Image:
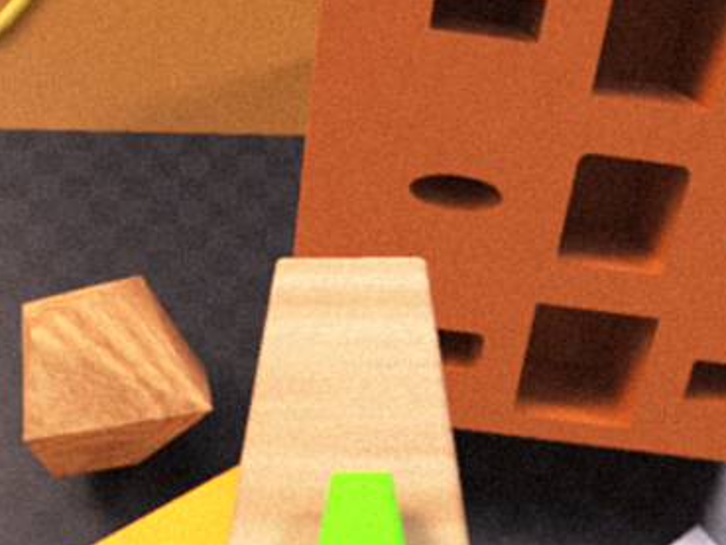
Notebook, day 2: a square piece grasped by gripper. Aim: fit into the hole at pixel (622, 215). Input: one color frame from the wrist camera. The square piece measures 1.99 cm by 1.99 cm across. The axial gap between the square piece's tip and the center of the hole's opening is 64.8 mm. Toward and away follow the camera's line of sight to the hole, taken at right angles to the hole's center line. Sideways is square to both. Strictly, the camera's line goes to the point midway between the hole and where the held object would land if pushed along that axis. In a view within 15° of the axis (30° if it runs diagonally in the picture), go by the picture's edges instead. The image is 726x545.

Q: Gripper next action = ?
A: Tilt the square piece's back end 4° closer to the camera, pivoting on its tip. Turn it 7° clockwise, as seen from its back end. Shift the square piece 46 mm right and 23 mm farther from the camera. Then slide it straight in.
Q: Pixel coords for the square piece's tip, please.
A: (351, 326)
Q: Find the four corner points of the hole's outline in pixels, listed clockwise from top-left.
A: (579, 151), (693, 166), (662, 275), (554, 261)
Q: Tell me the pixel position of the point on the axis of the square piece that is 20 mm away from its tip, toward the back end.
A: (350, 401)
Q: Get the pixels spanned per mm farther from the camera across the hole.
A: 4.8
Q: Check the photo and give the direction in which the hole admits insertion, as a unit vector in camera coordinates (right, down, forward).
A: [0.01, -0.44, 0.90]
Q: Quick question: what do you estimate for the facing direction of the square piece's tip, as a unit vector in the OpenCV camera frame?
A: [0.00, -0.51, 0.86]
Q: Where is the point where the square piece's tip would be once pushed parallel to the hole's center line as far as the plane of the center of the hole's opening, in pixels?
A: (359, 200)
